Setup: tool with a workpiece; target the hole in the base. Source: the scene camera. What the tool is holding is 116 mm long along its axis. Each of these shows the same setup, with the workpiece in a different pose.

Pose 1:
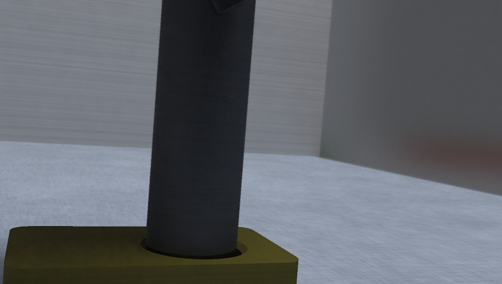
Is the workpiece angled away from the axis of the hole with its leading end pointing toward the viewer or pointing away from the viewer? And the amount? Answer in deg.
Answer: 0°
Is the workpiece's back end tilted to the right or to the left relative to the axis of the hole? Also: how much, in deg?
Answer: 0°
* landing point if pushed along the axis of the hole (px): (191, 246)

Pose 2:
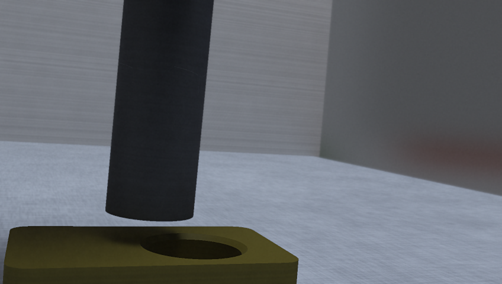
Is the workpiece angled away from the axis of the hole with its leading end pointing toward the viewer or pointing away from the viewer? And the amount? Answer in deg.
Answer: 0°
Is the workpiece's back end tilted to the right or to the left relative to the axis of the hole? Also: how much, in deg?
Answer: right, 1°
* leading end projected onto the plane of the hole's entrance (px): (148, 237)

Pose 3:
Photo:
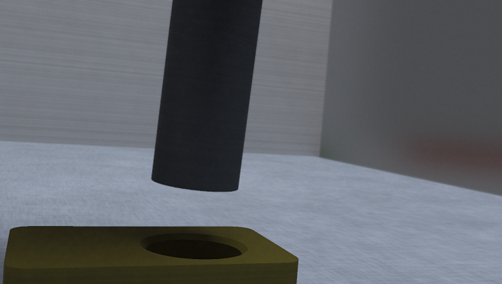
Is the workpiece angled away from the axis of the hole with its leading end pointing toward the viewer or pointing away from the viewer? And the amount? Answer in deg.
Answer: away, 1°
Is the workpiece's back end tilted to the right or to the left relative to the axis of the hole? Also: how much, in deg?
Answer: right, 3°
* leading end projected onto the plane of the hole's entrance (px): (190, 240)

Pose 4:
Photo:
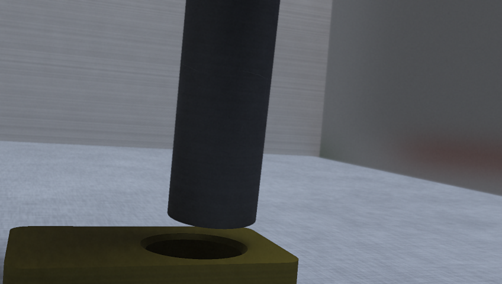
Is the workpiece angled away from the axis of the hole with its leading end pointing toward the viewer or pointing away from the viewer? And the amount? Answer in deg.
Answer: away, 5°
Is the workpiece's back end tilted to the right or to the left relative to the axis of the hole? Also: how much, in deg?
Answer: right, 1°
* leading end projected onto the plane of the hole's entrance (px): (209, 244)

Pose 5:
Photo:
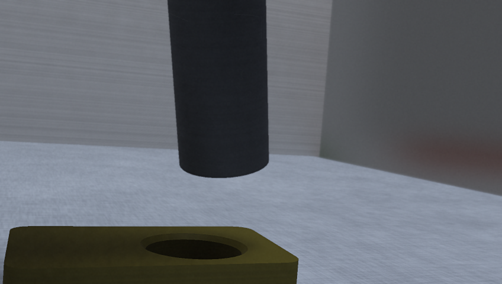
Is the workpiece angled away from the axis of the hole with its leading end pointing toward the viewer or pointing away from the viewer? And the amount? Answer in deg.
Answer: away, 16°
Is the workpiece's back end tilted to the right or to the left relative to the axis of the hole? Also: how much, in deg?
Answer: left, 7°
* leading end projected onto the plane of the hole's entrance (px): (217, 245)

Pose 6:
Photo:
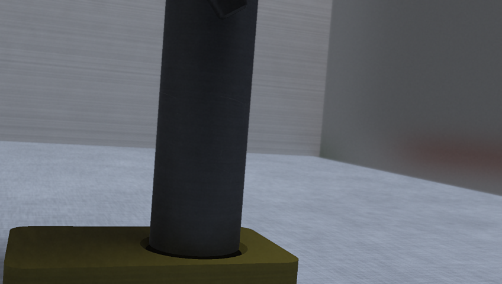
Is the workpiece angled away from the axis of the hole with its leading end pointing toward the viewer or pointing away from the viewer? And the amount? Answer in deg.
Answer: 0°
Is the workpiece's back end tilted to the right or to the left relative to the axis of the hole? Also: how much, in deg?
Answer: 0°
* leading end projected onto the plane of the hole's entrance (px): (194, 245)
